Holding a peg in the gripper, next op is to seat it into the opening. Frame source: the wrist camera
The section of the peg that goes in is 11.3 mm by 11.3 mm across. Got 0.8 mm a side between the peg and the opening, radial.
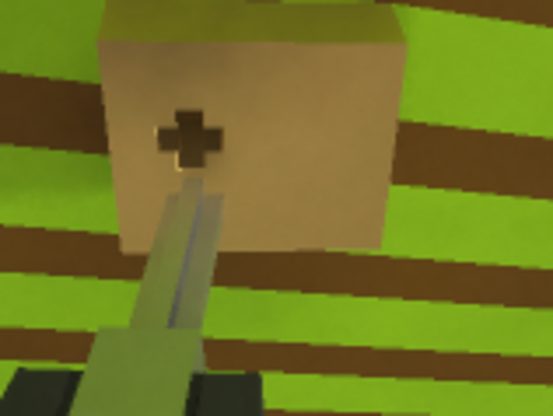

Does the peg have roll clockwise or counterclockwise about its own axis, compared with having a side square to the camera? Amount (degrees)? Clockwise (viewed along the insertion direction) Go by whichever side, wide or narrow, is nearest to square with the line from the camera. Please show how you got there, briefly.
Across its tip, its midline runs from (172, 200) to (222, 200)
Square to the camera, that would run from (172, 193) to (222, 206)
So it's rolled about 17° counterclockwise
=> Counterclockwise, 17°
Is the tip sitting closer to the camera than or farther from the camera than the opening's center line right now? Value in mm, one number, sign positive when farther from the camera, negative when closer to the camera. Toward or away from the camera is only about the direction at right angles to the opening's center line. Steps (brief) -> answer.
Tip at (197, 200), opening at (190, 140)
Gap along the axis ≈ 8.8 mm
Pushed straight in, it lands at (197, 176)
Its miss has a component of 36.0 px farther from the camera
Scale that way ≈ 4.25 px/mm
Offset = 36.0 / 4.25 = 8.5 mm
=> 8.5
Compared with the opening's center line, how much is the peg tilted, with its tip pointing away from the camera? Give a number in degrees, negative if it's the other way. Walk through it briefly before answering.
Tip at (197, 200)
50 mm back along its center line: (152, 379)
If it were straight, that would be at (193, 378)
The difference has a component of 3.5 px farther from the camera
At about 4.48 px/mm, that's 3.5 / 4.48 = 0.8 mm
Its back end leans asin(0.8 / 50) = 1° that way, so its tip points closer to the camera
=> -1
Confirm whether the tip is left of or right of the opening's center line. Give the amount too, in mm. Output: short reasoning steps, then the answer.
Tip at (197, 200), opening at (190, 140)
Gap along the axis ≈ 8.8 mm
Pushed straight in, it lands at (197, 176)
Its miss has a component of 8.5 px right
Scale that way ≈ 4.94 px/mm
Offset = 8.5 / 4.94 = 1.7 mm
=> Right, 1.7 mm
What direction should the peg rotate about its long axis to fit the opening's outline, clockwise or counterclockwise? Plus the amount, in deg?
Clockwise, 4°
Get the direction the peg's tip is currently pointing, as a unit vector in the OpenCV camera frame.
[0.04, -0.66, 0.75]
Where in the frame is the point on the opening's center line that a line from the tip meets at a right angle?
(189, 163)
